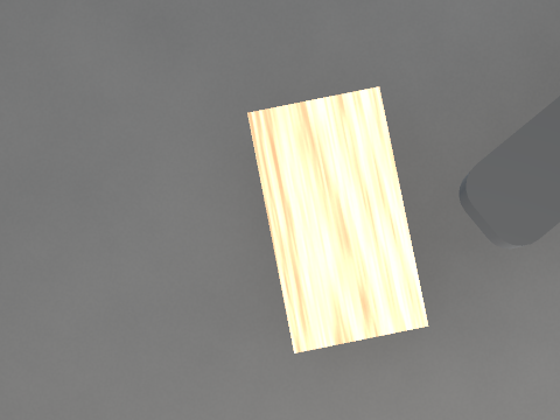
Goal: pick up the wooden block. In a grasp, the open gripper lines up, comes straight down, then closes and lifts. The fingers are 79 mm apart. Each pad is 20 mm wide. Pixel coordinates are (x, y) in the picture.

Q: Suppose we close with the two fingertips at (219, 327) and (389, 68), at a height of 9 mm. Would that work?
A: Yes.
